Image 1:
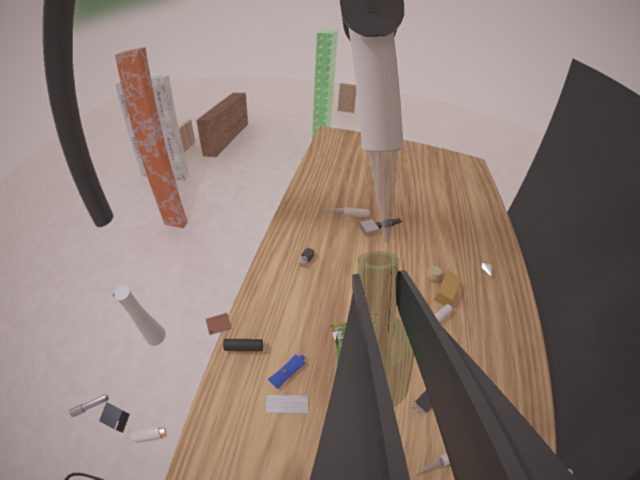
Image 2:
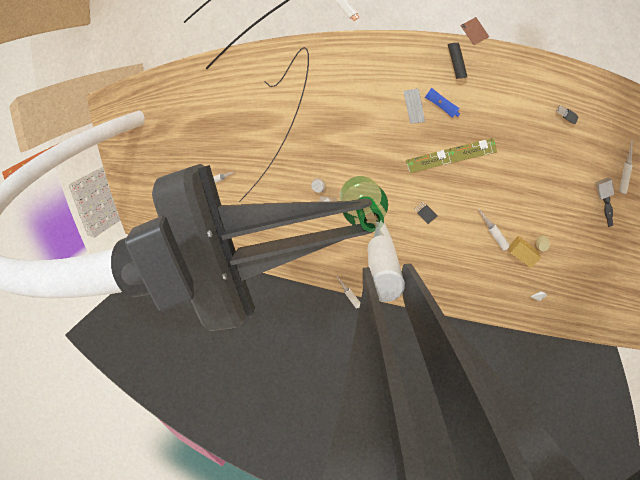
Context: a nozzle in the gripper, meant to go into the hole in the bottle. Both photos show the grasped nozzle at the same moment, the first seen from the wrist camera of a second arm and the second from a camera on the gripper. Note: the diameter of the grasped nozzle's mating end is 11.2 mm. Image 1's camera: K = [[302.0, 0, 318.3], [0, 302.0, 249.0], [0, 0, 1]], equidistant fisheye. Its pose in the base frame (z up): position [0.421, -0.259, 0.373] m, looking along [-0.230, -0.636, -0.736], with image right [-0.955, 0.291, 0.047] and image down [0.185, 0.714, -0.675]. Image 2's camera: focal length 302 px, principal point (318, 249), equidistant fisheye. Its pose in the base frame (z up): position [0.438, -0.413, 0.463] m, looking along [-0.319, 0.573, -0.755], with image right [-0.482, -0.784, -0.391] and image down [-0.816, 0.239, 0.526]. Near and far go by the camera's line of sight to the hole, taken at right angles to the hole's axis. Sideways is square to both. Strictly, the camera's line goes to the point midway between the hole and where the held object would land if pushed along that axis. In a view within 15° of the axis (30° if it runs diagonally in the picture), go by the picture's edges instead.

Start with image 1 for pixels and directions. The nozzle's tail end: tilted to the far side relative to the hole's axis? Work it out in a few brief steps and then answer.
If it were straight, the nozzle would be seen about 67° from end-on
It's seen about 61° from end-on
Its tail end leans 67 - 61 = 6° to the near side, so its leading end points to the far side
Final answer: No

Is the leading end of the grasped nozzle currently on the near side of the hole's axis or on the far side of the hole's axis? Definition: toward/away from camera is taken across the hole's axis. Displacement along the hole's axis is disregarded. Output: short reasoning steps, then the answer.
Image 1: leading end at (387, 241), hole at (378, 259)
Image 2: leading end at (377, 228), hole at (372, 220)
Let g be the gap along the axis, d the offset away from image 1's camera, and s the offset to the right in image 1
s ≈ 3.6 mm
In image 1 it looks 7.4 mm out along the axis: 0.9 g + 0.44 d - 0.01 s = 7.4
In image 2 it looks 0.9 mm across the axis (right is positive): 0.89 d - 0.45 s = 0.9
Solving: g = 6.9 mm, d = 2.8 mm
Final answer: Far side

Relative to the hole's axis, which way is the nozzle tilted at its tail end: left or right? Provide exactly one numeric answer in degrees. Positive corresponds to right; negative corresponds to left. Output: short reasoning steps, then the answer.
Leading end at (387, 241)
50 mm back along its center line: (380, 118)
If it were straight, that would be at (384, 117)
The difference has a component of 4.2 px left
At about 2.74 px/mm, that's 4.2 / 2.74 = 1.5 mm
Its tail end leans asin(1.5 / 50) = 2° that way, so its leading end points right
Final answer: -2
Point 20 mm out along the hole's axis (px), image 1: (378, 213)
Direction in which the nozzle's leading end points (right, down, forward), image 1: [0.13, 0.86, 0.49]
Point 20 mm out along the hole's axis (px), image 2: (376, 229)
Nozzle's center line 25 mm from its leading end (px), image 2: (379, 240)
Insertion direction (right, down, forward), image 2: [0.03, -0.38, 0.92]
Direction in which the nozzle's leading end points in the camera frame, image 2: [0.13, -0.35, 0.93]
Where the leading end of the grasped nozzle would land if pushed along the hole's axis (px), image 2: (375, 225)
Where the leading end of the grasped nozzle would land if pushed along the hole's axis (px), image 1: (386, 256)

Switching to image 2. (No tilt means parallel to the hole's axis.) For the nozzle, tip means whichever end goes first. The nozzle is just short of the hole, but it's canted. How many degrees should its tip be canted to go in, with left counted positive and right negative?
+5°
